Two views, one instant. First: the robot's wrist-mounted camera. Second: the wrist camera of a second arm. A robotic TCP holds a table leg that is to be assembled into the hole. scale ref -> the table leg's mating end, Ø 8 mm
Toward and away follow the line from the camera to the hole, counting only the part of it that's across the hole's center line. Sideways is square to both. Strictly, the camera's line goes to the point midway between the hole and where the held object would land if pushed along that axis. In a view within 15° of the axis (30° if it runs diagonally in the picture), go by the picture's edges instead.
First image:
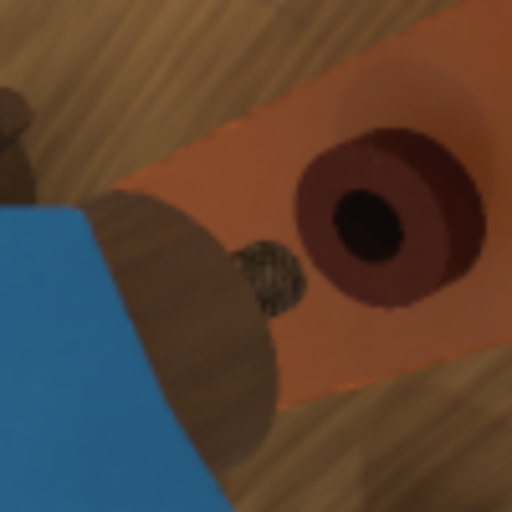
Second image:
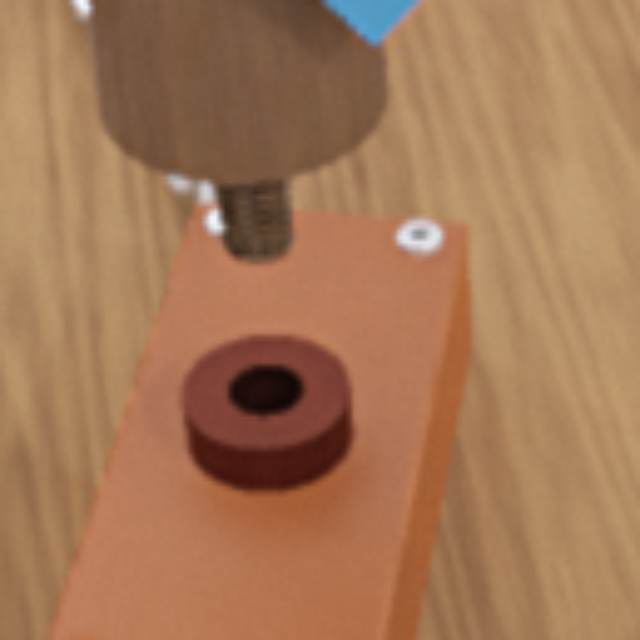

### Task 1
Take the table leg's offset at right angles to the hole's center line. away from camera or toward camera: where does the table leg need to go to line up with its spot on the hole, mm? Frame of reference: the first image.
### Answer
away from camera, 2.7 mm
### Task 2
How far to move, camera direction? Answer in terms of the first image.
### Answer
2.7 mm away from the camera.
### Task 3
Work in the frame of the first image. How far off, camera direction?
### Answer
2.7 mm too close to the camera.
